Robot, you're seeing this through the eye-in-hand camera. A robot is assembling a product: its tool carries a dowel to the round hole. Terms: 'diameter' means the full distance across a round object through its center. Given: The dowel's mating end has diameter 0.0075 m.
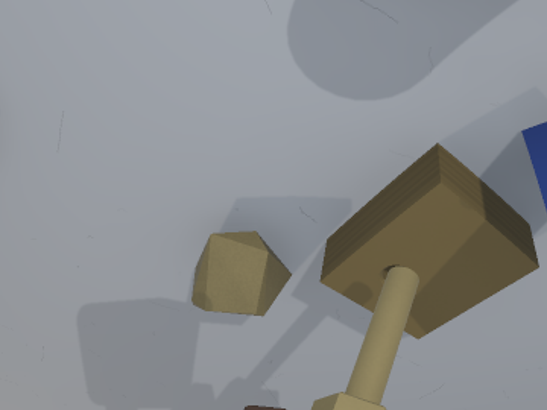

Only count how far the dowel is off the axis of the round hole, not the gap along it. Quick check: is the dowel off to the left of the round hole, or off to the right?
It's off to the right.
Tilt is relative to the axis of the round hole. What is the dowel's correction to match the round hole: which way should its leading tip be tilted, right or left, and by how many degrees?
Left, 13 degrees
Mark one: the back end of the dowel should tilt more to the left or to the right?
right
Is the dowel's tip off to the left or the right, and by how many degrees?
The right, 13°
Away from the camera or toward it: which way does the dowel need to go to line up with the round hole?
away
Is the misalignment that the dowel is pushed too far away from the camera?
No
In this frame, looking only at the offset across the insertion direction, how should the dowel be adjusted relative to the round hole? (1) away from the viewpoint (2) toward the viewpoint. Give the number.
1
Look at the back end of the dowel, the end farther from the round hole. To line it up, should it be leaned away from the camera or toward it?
Toward it
